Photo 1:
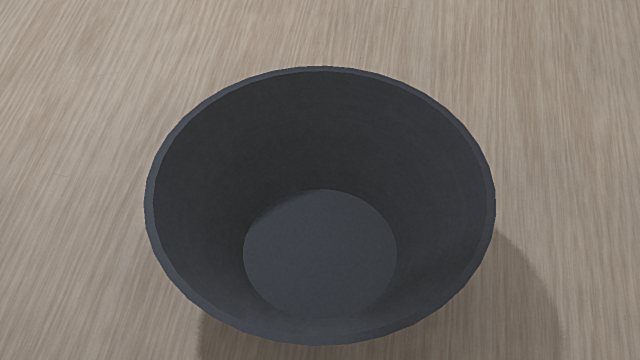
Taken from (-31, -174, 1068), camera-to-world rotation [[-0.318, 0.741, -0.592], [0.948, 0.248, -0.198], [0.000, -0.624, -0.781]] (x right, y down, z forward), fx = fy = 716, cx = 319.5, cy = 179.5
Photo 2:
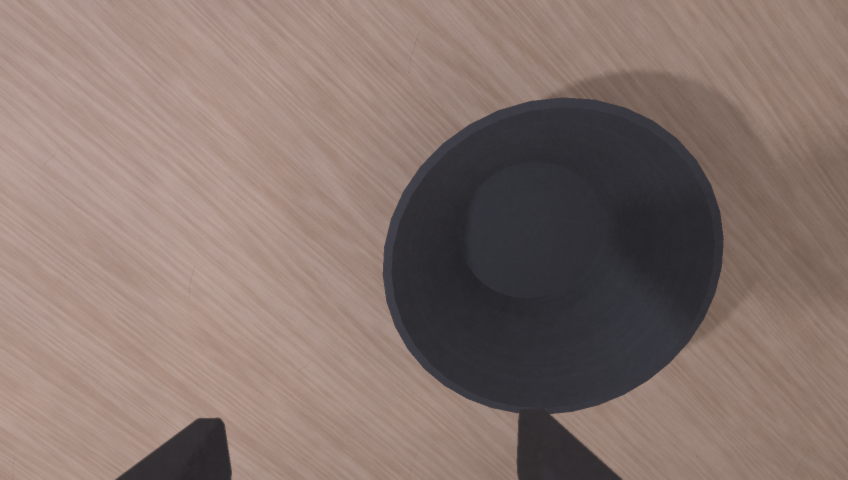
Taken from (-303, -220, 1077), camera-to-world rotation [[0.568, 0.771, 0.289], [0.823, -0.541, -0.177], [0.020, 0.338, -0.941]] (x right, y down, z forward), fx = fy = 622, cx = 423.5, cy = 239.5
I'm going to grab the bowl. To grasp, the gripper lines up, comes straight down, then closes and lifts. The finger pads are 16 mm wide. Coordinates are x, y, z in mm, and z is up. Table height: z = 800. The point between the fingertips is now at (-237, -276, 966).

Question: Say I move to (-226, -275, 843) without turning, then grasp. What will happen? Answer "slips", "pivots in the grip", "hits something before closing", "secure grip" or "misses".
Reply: pivots in the grip

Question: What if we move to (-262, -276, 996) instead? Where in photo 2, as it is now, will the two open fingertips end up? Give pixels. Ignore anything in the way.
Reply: (72, 463) and (465, 452)
